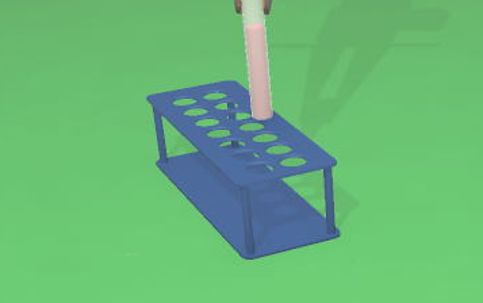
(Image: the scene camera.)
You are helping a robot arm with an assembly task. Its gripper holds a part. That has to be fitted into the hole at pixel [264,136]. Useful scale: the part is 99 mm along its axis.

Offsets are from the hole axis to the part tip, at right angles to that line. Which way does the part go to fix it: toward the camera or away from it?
Toward the camera, 27.6 mm.
